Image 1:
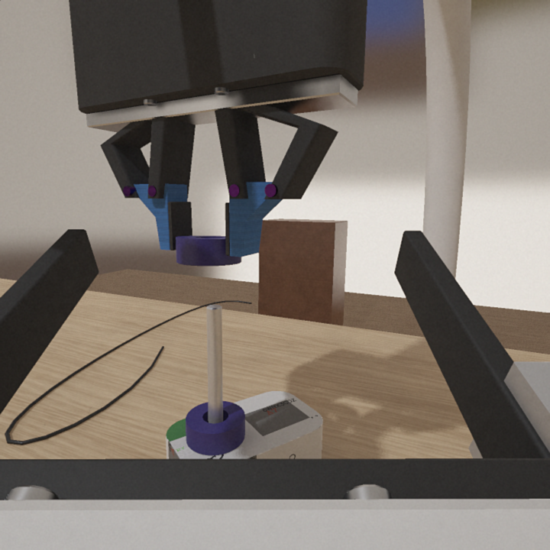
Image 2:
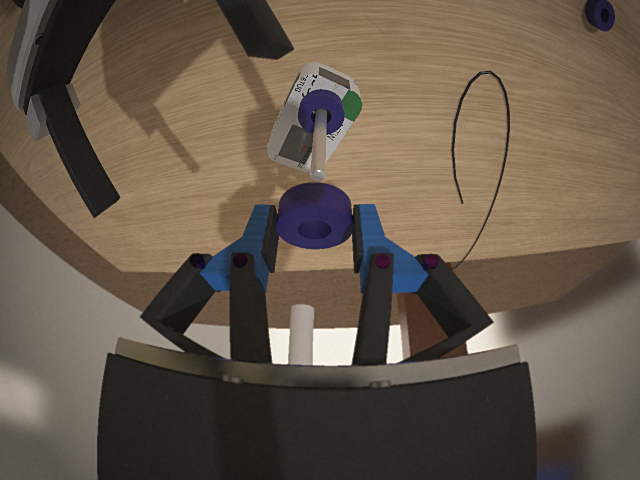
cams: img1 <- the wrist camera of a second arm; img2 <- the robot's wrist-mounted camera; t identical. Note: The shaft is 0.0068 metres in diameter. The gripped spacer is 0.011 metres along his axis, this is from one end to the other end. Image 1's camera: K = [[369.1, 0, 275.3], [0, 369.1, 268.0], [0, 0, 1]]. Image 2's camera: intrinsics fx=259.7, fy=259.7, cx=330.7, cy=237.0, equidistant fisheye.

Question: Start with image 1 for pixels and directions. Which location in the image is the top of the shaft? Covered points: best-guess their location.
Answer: (214, 306)

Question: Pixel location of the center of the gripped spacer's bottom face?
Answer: (209, 262)

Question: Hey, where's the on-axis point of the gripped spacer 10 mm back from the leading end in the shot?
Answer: (209, 238)

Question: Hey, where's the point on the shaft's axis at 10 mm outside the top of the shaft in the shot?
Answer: (213, 284)

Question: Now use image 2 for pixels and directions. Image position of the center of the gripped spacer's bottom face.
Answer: (315, 206)

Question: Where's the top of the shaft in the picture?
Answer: (317, 176)

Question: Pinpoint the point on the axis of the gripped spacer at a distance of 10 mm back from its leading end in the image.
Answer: (314, 228)

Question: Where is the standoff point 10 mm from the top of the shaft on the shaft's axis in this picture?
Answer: (316, 192)

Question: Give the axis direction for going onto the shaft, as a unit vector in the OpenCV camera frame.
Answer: [0.00, -0.83, 0.56]

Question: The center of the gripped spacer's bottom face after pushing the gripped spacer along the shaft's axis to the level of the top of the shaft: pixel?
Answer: (317, 171)

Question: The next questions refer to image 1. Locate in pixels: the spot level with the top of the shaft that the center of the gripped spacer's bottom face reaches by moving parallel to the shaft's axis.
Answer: (210, 307)

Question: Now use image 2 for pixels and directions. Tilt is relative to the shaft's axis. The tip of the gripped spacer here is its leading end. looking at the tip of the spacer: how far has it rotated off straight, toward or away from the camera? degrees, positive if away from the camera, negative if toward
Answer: -2°

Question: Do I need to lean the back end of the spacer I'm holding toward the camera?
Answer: Yes.

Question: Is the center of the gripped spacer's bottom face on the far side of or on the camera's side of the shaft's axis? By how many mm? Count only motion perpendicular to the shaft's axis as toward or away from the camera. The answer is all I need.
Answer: Camera's side, 2.9 mm

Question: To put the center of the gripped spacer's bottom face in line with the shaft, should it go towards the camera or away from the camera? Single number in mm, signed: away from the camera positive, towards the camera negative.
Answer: 2.9

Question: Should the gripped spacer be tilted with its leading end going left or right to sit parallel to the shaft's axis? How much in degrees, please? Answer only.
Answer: Right, 1°
